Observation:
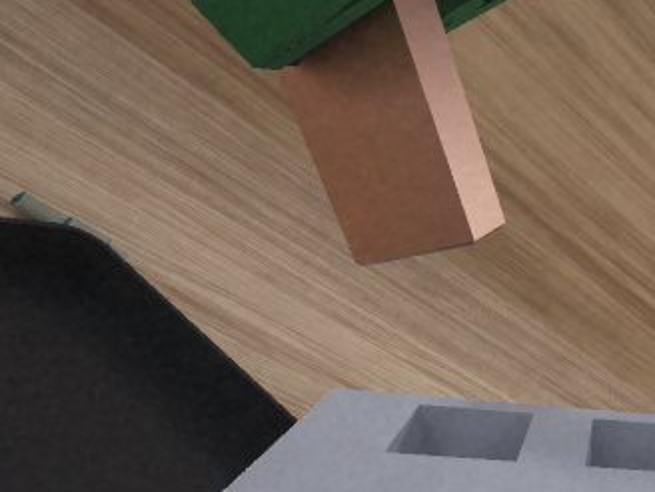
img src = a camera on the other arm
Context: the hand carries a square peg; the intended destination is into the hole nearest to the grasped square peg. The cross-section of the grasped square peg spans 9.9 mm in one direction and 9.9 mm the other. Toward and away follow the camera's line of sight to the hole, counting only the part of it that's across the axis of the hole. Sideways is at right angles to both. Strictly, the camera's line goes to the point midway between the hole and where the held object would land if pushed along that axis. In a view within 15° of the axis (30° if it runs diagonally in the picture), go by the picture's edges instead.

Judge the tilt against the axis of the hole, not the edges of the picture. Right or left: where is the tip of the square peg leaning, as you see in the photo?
right
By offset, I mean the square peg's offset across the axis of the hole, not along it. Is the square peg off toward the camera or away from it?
away
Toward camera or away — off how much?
1 mm away from the camera.
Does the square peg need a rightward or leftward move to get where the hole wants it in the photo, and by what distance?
Rightward, 2 mm
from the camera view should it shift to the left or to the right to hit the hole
to the right
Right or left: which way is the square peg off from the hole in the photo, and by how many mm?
Left, 2 mm
